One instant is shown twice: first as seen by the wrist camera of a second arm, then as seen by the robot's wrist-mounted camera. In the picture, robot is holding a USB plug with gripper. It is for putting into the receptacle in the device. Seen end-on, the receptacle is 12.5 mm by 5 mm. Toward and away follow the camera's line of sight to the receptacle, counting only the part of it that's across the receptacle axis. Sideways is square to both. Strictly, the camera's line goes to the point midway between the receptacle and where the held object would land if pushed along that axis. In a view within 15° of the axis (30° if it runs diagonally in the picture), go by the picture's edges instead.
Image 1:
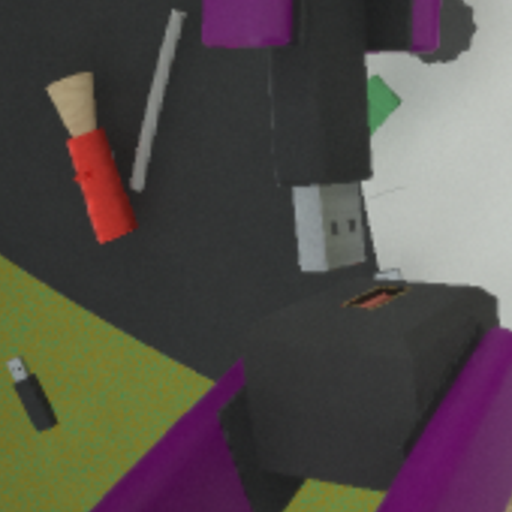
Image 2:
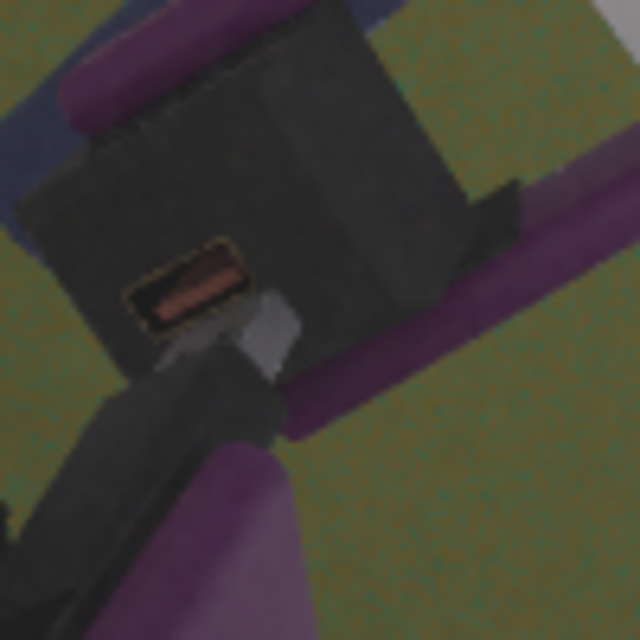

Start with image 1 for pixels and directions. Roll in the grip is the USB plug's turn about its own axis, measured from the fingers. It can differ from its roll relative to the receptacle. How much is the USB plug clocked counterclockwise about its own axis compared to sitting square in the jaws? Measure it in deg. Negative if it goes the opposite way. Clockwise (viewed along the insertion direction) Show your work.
Across its leading end, its midline runs from (321, 267) to (347, 266)
Square in the fingers, that would run from (326, 266) to (342, 267)
So it's rolled about 29° counterclockwise
=> 29
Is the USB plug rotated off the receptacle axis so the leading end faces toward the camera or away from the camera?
Toward
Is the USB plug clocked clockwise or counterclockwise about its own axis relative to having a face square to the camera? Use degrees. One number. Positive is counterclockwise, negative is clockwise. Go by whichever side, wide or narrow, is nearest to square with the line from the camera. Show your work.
Across its leading end, its midline runs from (321, 267) to (347, 266)
Square to the camera, that would run from (319, 268) to (349, 265)
So it's rolled about 31° clockwise
=> -31
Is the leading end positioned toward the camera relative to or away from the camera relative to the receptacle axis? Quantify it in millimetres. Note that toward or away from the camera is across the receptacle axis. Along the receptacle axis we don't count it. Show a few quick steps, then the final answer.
Image 1: leading end at (334, 267), receptacle at (378, 296)
Image 2: leading end at (239, 329), receptacle at (189, 290)
Let g be the gap along the axis, d the offset away from image 1's camera, and s the offset to the right in image 1
s ≈ -6.2 mm
In image 1 it looks 4.4 mm out along the axis: 0.97 g + 0.23 d + 0.01 s = 4.4
In image 2 it looks -0.3 mm out along the axis: 0.56 g + 0.81 d + 0.17 s = -0.3
Solving: g = 5.2 mm, d = -2.7 mm
=> Toward, 2.7 mm
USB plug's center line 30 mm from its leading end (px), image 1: (319, 56)
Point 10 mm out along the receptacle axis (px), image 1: (374, 229)
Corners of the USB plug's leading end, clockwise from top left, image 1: (300, 272), (341, 262), (366, 261), (327, 272)
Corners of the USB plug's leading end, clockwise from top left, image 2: (176, 334), (273, 284), (304, 324), (206, 373)
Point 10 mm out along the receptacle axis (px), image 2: (148, 338)
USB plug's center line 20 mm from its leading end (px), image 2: (160, 465)
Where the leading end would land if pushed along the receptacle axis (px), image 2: (258, 304)
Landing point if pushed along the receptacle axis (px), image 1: (337, 302)
